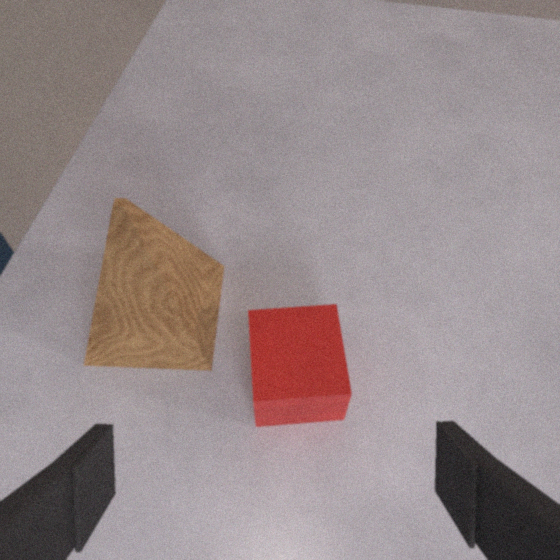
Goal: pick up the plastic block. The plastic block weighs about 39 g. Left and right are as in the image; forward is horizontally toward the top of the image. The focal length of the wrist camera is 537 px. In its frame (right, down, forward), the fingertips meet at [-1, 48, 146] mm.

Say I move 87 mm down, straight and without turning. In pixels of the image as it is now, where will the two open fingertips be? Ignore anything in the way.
[168, 521] and [382, 519]

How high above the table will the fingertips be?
-13 mm

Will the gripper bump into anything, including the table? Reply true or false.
true
